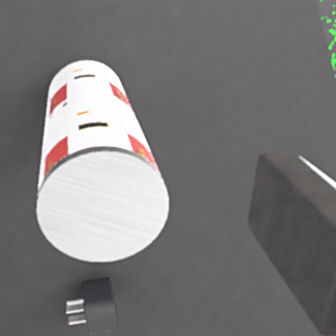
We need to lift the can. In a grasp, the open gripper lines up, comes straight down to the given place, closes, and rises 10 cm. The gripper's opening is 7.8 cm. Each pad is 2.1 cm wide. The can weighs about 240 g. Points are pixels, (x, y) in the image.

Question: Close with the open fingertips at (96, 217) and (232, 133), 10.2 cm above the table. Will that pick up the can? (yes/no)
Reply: no
